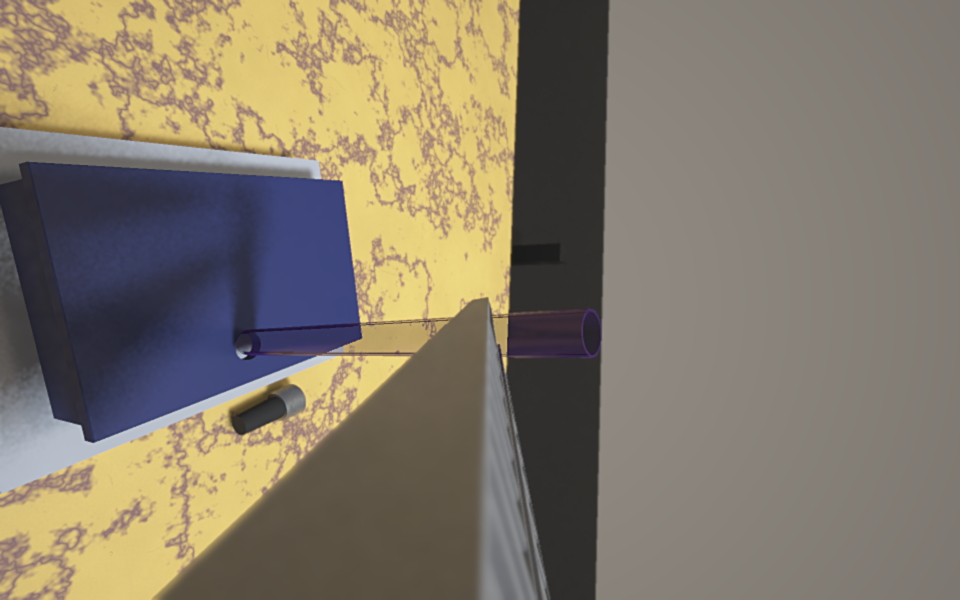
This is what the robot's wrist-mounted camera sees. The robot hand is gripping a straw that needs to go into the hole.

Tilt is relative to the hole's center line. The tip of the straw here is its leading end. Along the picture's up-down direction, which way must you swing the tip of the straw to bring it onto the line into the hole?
Upward
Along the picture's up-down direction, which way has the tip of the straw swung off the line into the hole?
Downward
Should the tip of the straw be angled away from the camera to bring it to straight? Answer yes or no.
no
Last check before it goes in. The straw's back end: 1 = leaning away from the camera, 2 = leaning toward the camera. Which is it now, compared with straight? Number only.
2
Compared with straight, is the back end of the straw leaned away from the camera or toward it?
Toward the camera
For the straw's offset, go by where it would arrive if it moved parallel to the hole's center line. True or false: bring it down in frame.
True
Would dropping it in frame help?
Yes
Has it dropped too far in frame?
No
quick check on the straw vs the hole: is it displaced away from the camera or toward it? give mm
toward the camera, 2.9 mm
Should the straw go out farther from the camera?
Yes
